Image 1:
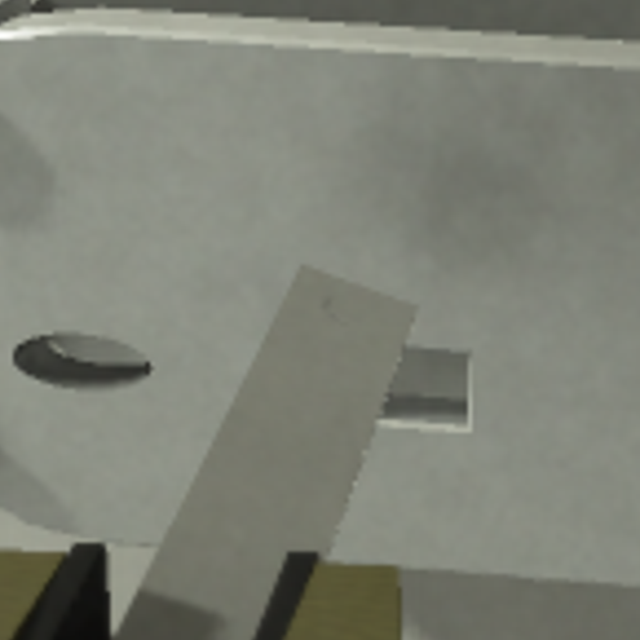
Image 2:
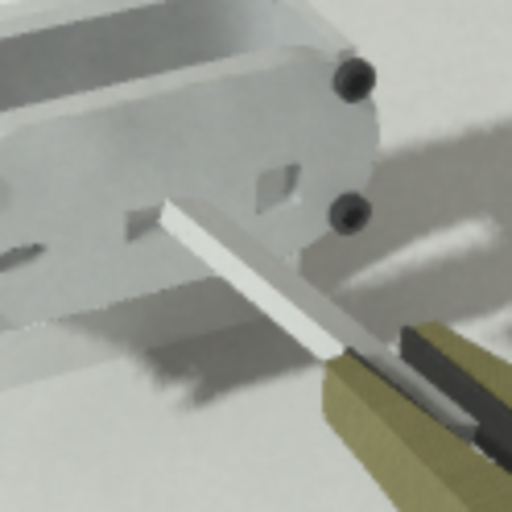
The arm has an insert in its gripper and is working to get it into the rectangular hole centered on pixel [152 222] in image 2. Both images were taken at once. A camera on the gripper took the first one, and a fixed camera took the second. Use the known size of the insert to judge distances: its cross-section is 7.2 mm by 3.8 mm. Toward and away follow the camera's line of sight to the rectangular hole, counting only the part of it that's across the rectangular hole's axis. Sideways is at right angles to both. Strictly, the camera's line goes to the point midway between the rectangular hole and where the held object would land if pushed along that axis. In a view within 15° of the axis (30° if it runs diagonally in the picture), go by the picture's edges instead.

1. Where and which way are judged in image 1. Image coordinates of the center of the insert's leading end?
(350, 314)

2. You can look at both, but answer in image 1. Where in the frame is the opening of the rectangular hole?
(403, 387)

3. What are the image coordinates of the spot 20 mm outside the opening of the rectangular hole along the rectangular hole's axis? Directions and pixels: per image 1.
(325, 505)

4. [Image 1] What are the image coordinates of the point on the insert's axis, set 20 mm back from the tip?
(298, 434)

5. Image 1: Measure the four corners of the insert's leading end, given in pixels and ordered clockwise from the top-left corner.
(301, 263), (419, 306), (398, 364), (282, 322)

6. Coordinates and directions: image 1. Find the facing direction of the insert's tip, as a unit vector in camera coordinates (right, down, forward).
[0.03, -0.41, 0.91]

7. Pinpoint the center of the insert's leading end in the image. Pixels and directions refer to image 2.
(182, 210)

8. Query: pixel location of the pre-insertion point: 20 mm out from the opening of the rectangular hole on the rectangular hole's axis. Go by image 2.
(213, 289)

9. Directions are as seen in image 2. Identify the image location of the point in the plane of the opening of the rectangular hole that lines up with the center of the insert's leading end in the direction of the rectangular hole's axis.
(148, 174)

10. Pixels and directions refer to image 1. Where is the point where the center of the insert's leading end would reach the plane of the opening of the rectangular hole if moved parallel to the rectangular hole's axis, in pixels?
(393, 257)

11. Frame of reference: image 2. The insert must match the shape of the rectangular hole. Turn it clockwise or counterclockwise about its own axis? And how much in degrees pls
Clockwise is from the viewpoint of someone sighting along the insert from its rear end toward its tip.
19° counterclockwise

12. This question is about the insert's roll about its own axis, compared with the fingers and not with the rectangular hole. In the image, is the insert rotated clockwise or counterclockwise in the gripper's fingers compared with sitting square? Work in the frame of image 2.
clockwise

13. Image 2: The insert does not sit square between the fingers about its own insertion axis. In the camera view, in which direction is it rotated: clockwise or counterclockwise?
Clockwise

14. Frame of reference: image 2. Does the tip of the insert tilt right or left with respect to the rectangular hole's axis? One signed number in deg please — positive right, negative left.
-5

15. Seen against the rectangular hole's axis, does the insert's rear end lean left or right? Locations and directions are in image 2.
right

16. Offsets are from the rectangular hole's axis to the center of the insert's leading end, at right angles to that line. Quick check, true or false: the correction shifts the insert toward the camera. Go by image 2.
False

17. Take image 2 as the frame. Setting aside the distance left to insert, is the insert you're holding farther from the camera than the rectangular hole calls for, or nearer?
Nearer

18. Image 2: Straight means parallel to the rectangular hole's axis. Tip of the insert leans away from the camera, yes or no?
No

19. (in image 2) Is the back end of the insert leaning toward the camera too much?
No

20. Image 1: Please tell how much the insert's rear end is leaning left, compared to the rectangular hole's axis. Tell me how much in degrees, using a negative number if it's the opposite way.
-6
